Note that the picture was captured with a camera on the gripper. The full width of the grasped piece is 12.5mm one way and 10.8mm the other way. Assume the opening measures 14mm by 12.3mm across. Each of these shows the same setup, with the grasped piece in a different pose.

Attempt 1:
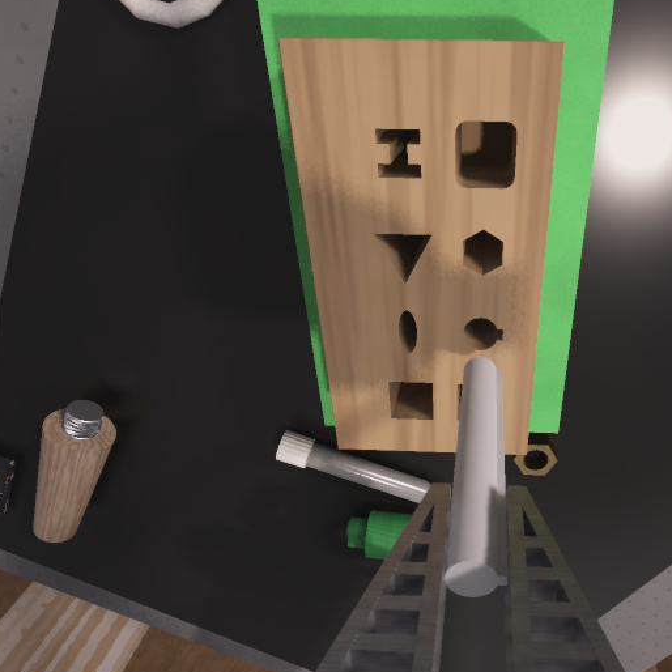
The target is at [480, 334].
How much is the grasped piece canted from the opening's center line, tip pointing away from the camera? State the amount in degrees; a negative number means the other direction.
0
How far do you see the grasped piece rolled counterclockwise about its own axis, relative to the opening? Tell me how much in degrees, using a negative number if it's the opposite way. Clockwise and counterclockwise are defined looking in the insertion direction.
0
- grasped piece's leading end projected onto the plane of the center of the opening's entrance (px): [481, 344]

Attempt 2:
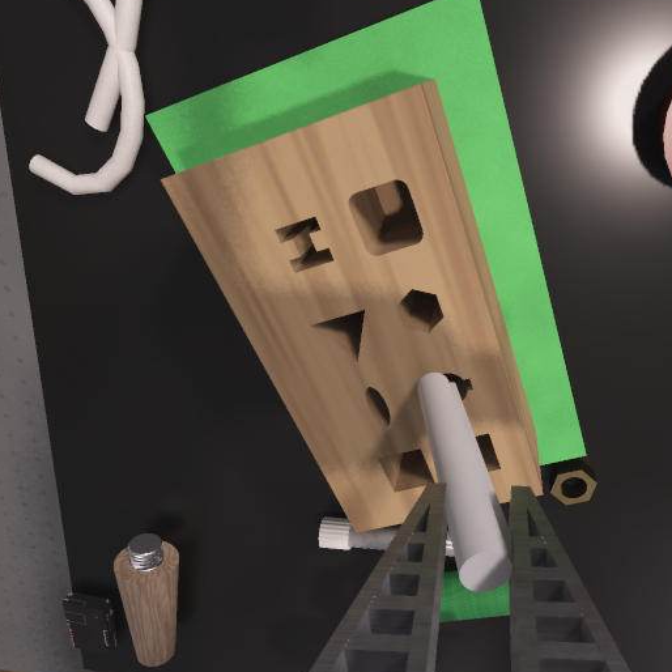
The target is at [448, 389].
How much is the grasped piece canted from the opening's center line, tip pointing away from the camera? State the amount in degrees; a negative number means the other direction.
5
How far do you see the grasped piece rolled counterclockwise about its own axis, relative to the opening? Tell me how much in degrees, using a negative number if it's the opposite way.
-18
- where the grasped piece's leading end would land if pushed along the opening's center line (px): [434, 384]

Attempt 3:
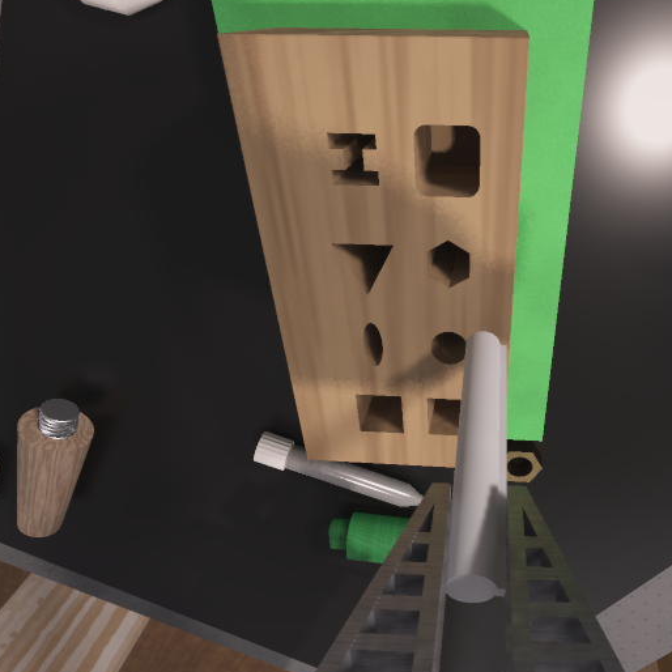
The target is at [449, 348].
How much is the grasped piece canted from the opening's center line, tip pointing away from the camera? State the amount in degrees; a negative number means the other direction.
-6
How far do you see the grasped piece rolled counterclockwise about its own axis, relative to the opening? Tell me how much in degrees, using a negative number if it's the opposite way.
-7
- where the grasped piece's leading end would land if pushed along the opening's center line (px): [484, 335]

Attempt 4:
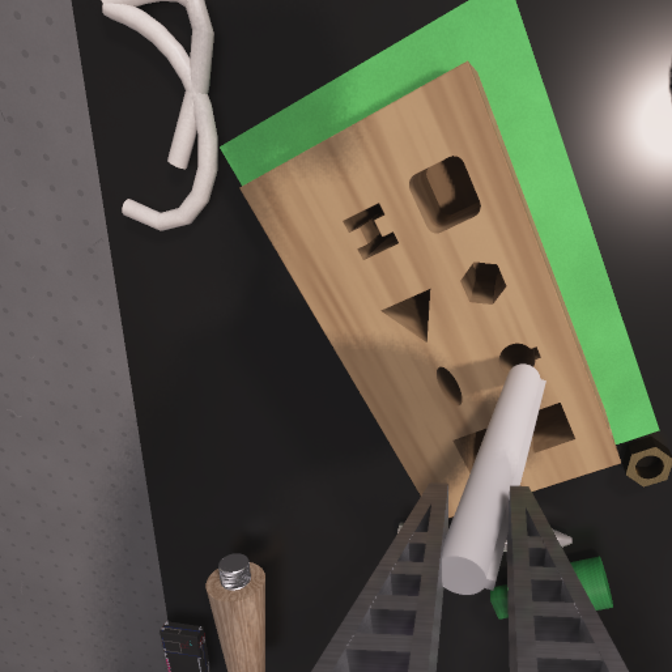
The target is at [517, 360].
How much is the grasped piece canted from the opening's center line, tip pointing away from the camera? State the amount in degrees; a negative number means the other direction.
-3
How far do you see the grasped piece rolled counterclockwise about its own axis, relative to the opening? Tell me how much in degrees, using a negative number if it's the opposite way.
-34
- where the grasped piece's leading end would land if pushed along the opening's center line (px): [523, 366]

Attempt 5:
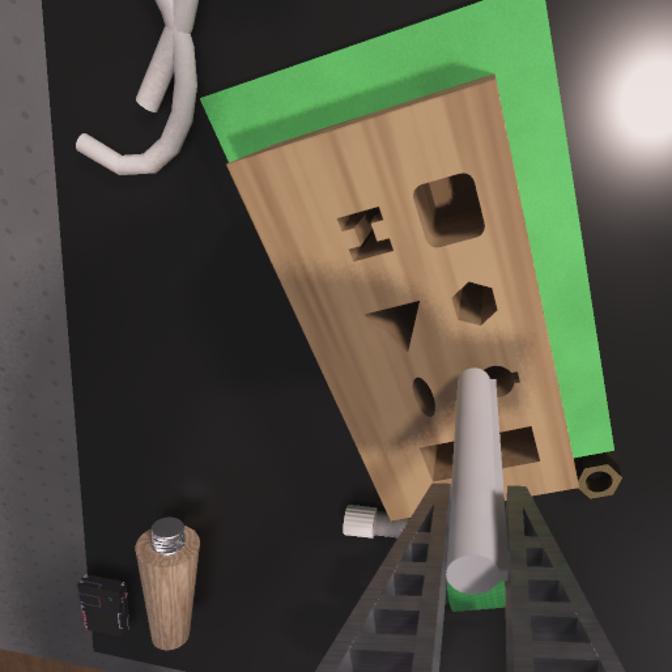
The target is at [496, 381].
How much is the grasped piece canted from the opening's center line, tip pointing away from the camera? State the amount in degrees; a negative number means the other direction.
3
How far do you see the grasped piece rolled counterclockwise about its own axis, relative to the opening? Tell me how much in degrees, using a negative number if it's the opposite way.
-16
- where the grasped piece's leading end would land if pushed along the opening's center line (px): [474, 376]

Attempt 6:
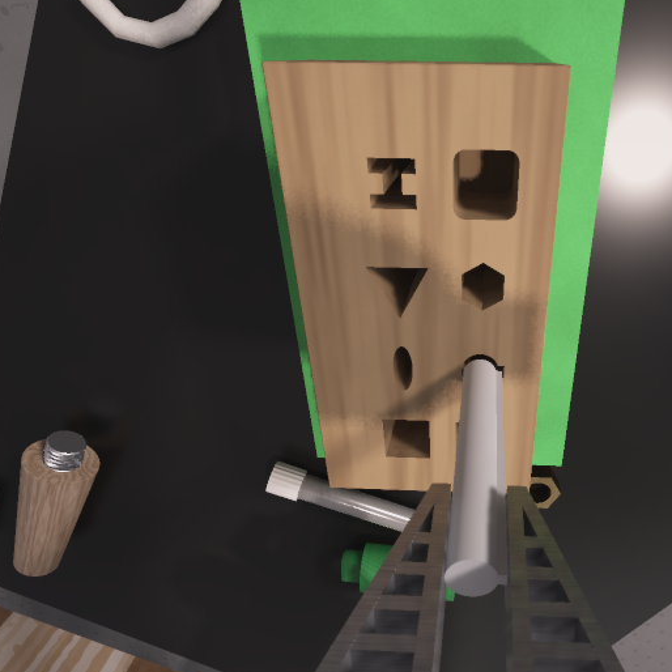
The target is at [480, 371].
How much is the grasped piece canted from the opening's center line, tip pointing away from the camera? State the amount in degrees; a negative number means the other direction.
0
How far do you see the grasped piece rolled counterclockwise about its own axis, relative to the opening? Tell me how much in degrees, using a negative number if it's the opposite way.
0
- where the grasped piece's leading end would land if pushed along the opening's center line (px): [480, 371]
